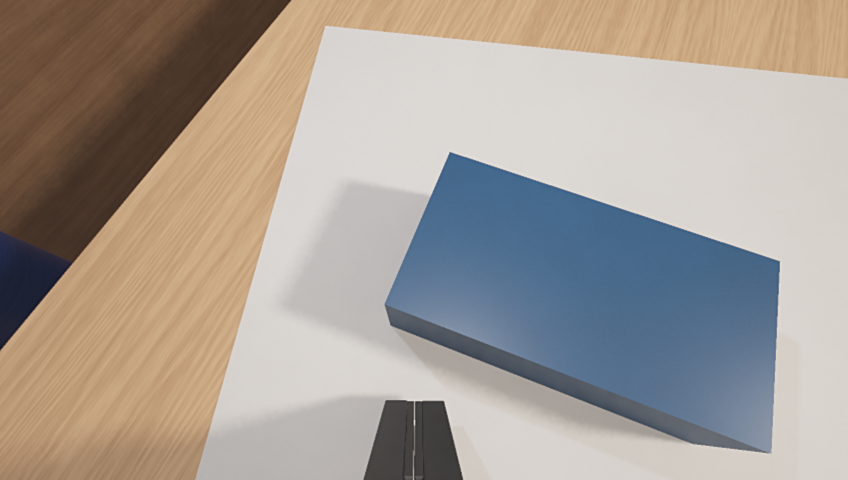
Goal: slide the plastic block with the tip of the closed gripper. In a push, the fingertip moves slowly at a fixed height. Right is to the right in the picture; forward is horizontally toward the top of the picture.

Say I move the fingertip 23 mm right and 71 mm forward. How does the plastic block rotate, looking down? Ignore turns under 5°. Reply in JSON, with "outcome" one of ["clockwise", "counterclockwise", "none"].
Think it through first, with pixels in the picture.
The push goes from (414, 432) to (471, 241).
In the picture, it goes mostly up.
The center of mass is at (569, 296). Projected to the push's height, it's at (560, 302).
The push's line passes left of the center of mass.
Pushing up, left of the center of mass, turns it clockwise.
Answer: {"outcome": "clockwise"}
